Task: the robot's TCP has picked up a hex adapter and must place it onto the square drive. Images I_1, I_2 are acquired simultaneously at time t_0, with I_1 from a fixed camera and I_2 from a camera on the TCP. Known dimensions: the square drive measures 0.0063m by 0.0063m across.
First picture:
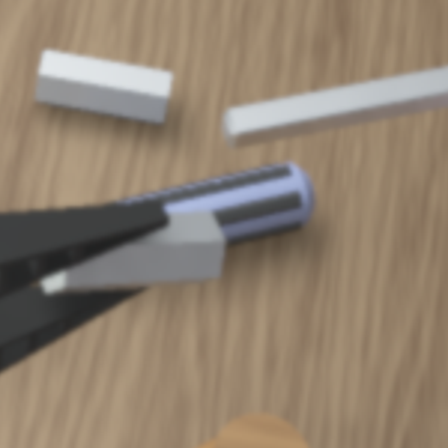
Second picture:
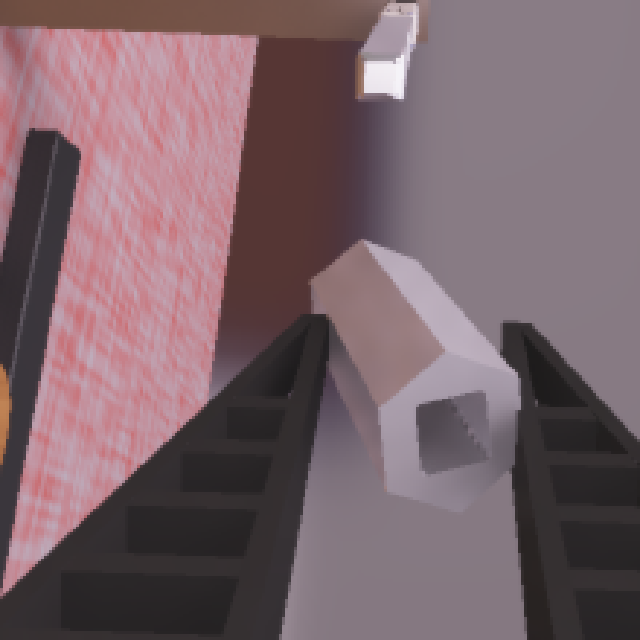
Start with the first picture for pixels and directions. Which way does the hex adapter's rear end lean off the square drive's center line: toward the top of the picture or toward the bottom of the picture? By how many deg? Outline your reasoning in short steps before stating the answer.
Leading end at (206, 247)
20 mm back along its center line: (116, 252)
If it were straight, that would be at (109, 266)
The difference has a component of 13.9 px toward the top of the picture
At about 5.13 px/mm, that's 13.9 / 5.13 = 2.7 mm
Its rear end leans asin(2.7 / 20) = 8° that way, so its leading end points toward the bottom of the picture
Answer: 8° up
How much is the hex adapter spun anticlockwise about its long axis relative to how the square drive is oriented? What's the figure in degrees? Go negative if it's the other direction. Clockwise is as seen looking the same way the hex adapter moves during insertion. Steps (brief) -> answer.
Across its leading end, its midline runs from (193, 219) to (220, 275)
Matched to the square drive, that would run from (195, 216) to (218, 278)
So it's rolled about 8° anticlockwise
Answer: 8
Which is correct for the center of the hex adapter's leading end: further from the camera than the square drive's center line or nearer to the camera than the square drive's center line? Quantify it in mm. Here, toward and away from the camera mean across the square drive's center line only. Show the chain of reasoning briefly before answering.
Leading end at (206, 247), square drive at (225, 130)
Gap along the axis ≈ 12.1 mm
Pushed straight on, it lands at (264, 235)
Its miss has a component of 17.6 px nearer to the camera
Scale that way ≈ 1.41 px/mm
Offset = 17.6 / 1.41 = 12.5 mm
Answer: 12.5 mm nearer
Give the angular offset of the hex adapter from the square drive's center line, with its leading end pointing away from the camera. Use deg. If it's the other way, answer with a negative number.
15
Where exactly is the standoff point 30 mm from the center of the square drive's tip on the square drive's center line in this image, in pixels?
(84, 157)
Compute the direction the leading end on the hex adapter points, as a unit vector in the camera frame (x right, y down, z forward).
[0.92, -0.03, 0.38]
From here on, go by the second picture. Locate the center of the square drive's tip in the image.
(379, 78)
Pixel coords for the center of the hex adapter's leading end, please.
(366, 300)
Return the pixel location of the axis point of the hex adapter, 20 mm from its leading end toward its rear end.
(411, 368)
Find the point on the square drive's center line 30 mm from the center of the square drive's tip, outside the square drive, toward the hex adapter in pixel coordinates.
(365, 117)
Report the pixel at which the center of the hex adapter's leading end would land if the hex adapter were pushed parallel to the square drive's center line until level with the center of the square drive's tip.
(372, 268)
